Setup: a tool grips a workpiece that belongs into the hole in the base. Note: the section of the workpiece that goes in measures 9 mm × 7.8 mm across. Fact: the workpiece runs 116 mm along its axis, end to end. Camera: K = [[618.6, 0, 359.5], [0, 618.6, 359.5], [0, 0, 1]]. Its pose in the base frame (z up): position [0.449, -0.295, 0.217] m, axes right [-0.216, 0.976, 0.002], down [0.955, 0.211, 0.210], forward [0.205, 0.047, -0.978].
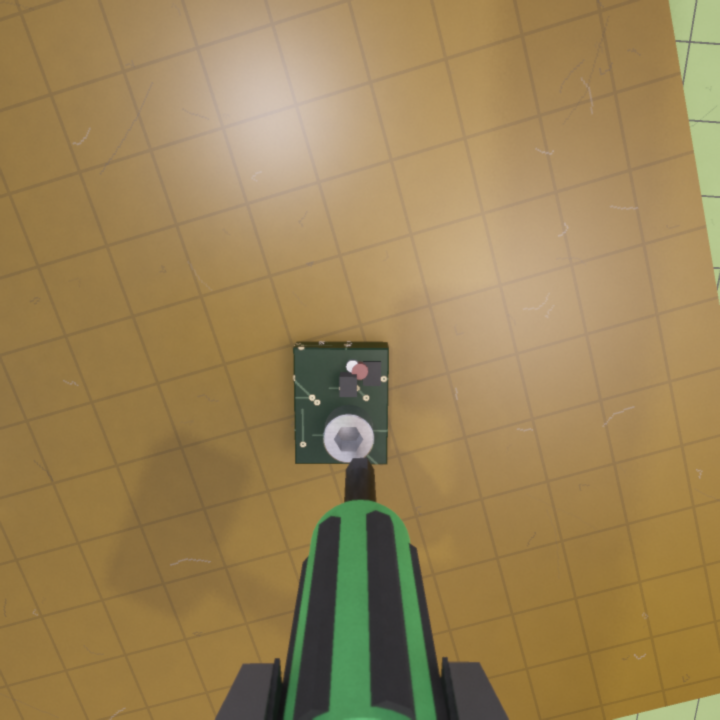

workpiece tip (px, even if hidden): (360, 468)
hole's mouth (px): (348, 439)
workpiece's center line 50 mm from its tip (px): (360, 550)
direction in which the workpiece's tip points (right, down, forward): [0.00, -0.21, 0.98]
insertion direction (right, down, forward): [0.00, -0.21, 0.98]
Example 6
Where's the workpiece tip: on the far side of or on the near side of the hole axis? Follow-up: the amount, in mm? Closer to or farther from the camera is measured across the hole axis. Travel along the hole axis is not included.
far side, 6.1 mm
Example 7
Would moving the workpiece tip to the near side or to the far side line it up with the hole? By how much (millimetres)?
near side, 6.1 mm
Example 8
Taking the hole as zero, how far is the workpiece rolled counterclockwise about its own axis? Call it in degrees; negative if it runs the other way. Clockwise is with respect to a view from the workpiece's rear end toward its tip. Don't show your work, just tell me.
1
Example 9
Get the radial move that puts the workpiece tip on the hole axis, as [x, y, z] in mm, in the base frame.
[-5.2, -5.0, 0.0]
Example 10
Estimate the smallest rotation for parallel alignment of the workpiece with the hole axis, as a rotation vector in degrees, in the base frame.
[0, 0, 0]
